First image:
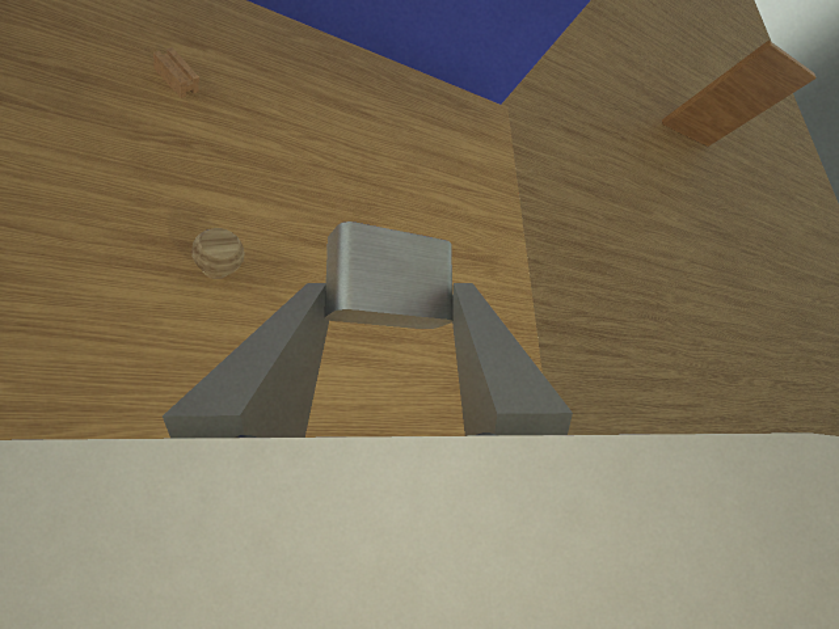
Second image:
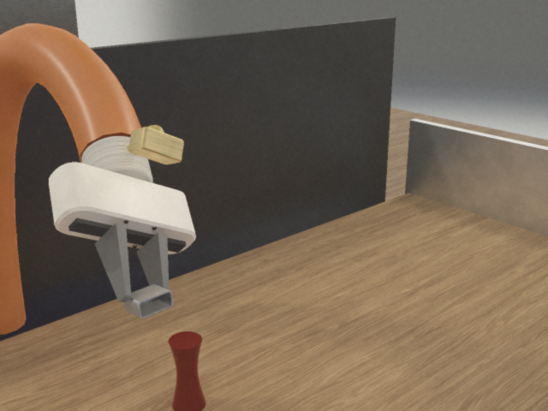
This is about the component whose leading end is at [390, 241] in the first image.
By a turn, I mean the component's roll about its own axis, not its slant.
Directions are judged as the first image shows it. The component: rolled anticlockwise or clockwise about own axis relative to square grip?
Clockwise
